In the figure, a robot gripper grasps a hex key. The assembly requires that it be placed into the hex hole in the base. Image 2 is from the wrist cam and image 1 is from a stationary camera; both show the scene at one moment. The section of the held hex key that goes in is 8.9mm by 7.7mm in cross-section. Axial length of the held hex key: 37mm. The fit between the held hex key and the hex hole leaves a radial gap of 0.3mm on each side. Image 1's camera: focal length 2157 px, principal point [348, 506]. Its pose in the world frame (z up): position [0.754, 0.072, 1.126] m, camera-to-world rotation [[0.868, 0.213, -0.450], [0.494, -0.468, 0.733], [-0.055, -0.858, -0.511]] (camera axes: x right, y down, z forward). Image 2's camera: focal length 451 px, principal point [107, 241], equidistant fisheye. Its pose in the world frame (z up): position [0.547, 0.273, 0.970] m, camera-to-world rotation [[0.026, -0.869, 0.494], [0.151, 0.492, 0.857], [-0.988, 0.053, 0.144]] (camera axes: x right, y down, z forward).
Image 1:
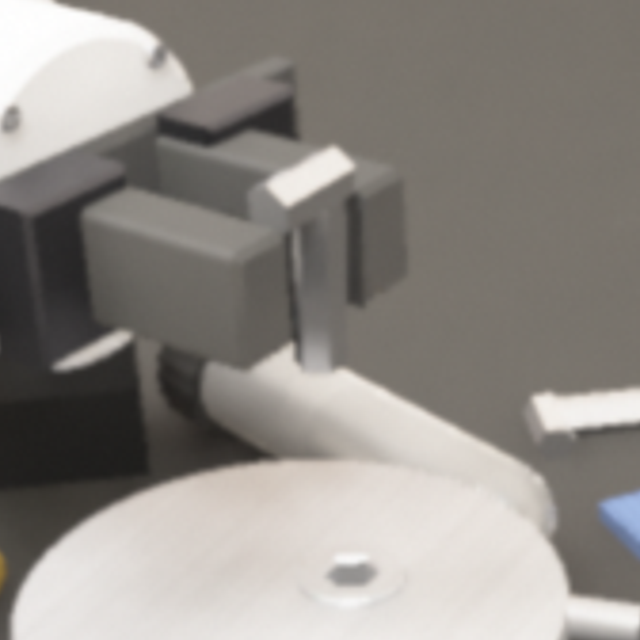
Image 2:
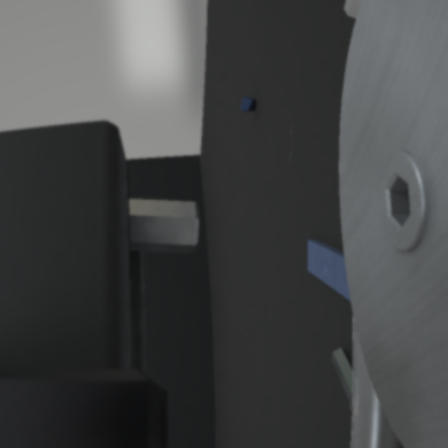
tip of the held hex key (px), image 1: [321, 364]
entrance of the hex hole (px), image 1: [352, 571]
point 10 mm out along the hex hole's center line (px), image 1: [349, 521]
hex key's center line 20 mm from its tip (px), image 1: [318, 256]
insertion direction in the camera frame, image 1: [0.05, 0.86, 0.51]
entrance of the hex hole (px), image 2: [397, 201]
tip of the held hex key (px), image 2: [197, 228]
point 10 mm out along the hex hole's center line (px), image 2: [351, 202]
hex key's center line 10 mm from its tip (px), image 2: [138, 225]
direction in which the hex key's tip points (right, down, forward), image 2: [0.99, 0.05, -0.13]
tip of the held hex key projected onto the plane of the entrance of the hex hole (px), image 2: [402, 217]
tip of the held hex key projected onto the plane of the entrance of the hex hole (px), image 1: [335, 565]

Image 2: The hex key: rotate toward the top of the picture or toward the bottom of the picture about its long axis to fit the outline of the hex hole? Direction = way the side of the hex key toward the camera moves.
up

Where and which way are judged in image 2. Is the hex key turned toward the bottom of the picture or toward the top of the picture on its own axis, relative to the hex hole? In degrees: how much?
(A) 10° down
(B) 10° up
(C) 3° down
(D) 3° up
A

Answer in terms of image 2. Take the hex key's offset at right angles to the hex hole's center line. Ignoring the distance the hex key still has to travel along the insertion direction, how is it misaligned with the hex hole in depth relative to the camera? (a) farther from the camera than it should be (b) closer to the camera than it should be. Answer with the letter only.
b

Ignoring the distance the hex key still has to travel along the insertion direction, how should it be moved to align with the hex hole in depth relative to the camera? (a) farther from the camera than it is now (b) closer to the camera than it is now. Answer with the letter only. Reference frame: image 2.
a

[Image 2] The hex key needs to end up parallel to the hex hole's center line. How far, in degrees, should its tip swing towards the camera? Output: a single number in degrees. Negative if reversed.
0

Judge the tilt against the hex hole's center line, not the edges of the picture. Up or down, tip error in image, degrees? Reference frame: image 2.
Down 6°

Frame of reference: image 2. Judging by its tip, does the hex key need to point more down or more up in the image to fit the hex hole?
up
